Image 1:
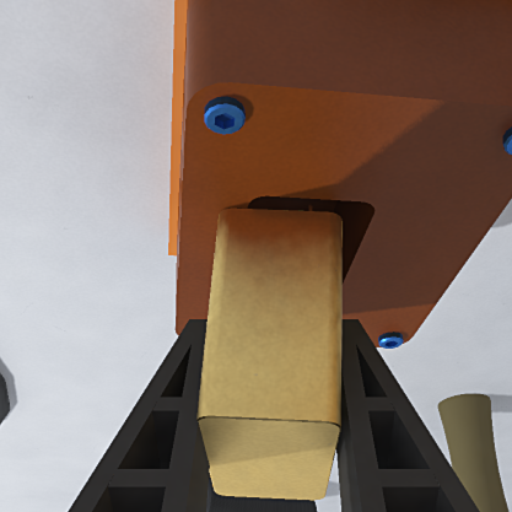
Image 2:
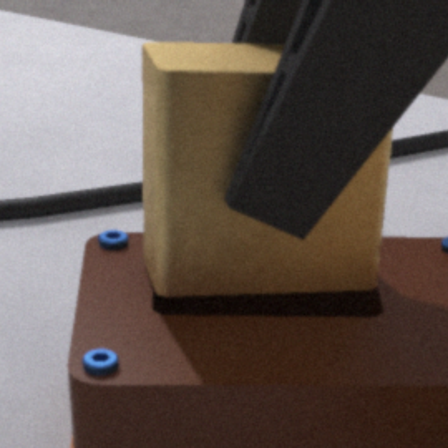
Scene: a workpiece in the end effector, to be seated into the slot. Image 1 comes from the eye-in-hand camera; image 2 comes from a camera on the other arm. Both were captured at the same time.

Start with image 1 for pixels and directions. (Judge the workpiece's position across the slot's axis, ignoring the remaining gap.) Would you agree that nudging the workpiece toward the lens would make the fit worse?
No
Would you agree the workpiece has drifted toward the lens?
No
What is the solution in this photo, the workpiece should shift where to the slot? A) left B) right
B
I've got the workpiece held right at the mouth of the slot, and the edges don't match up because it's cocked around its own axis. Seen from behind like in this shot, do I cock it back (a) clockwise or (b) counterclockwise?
a
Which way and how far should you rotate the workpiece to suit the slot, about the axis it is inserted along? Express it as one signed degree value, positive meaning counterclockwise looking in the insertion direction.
-9°
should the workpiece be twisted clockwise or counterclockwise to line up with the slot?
clockwise
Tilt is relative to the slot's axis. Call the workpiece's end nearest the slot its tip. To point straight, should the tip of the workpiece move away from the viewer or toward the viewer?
toward
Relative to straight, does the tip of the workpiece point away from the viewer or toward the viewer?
away
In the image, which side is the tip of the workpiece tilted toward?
Right
